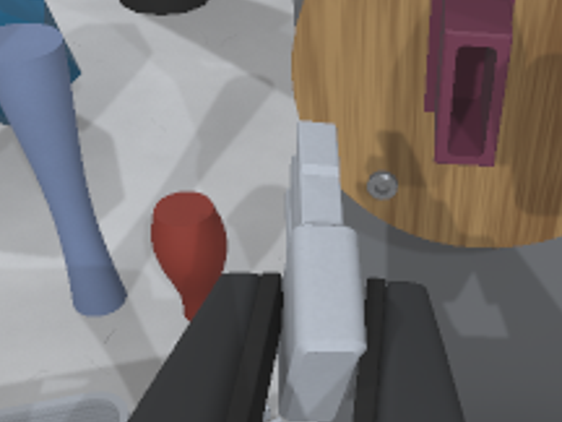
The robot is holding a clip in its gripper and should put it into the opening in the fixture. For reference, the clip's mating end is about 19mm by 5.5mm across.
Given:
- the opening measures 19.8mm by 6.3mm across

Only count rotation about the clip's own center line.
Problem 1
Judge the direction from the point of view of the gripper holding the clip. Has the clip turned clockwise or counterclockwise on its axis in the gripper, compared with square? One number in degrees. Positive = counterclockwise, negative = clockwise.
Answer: -12
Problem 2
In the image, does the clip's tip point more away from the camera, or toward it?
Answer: Away
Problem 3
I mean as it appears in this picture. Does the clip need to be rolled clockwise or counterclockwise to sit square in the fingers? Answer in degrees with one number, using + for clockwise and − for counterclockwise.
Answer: -12
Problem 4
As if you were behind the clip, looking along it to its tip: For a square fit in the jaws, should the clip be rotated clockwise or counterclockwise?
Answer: Counterclockwise
